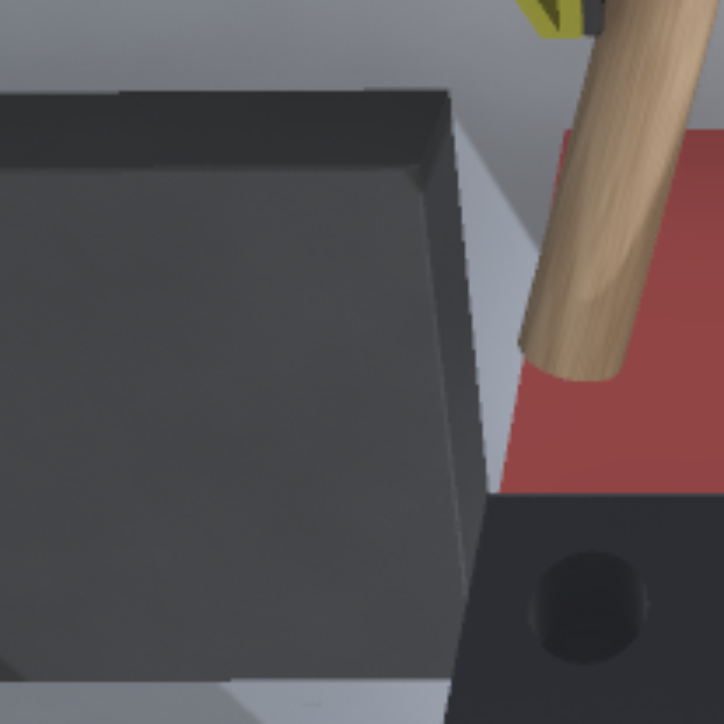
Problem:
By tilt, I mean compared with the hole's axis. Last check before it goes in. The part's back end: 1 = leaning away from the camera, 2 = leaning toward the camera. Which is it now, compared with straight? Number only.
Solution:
1
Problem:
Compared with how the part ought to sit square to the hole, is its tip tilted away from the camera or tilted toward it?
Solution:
Toward it
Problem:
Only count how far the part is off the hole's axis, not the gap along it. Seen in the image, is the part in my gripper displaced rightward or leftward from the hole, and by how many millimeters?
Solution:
Leftward, 1 mm
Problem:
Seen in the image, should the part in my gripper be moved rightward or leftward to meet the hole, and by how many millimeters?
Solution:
Rightward, 1 mm
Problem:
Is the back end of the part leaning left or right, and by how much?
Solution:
Right, 16°
